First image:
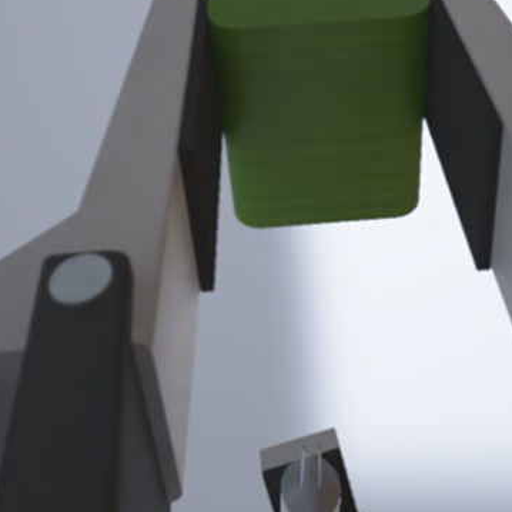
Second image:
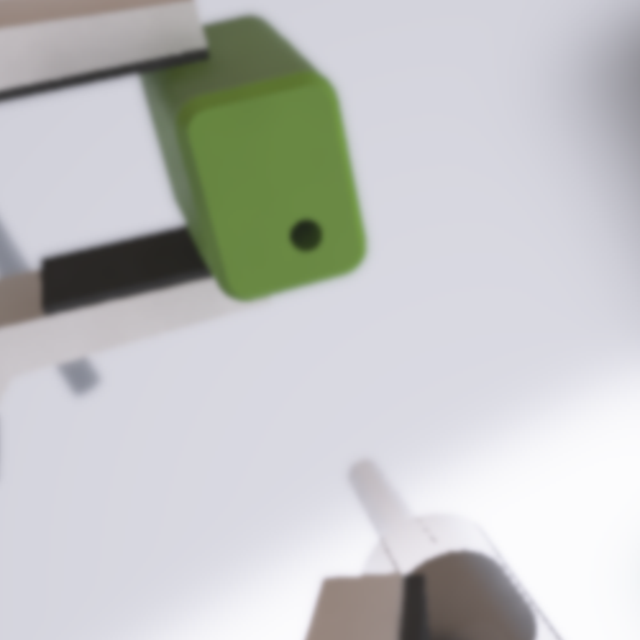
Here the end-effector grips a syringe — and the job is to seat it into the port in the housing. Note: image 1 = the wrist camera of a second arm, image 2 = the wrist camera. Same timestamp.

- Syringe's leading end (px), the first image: (311,446)
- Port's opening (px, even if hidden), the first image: (282,169)
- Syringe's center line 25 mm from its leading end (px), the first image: (310,503)
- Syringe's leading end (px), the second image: (364,474)
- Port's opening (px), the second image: (306,235)
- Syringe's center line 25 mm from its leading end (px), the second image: (457,621)
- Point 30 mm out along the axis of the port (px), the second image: (364,317)
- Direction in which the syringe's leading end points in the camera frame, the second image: [-0.40, -0.56, 0.73]
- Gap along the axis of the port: 66.8 mm
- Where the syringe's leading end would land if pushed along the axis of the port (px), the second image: (231,244)
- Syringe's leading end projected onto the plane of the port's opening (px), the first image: (295,216)

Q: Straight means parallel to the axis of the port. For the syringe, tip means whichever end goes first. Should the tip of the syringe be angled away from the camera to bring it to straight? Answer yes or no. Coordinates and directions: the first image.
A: yes

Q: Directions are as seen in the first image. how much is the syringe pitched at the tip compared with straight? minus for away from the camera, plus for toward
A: +2°

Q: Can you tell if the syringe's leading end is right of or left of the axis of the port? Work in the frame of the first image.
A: Right

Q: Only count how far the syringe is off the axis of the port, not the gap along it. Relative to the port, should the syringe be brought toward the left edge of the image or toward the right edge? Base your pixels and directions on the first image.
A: It should be brought toward the left edge.

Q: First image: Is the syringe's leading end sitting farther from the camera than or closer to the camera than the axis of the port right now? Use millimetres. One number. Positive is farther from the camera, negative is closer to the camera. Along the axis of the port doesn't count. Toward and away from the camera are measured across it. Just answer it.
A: -10.4

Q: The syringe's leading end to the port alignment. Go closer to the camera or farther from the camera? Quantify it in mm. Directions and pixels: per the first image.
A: Farther, 10.4 mm
